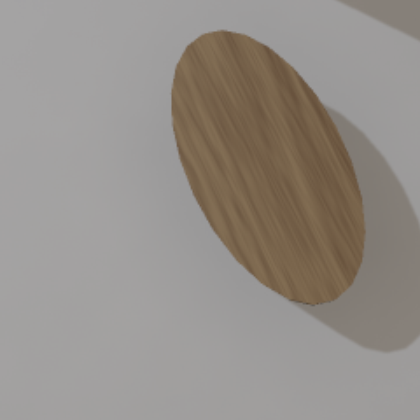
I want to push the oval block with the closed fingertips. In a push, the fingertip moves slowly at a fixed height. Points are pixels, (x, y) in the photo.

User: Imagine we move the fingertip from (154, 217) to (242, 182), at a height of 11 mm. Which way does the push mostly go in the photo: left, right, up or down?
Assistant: right

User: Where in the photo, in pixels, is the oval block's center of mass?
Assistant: (268, 169)

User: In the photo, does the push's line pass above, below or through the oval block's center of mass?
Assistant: Through it

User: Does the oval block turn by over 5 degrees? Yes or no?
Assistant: No
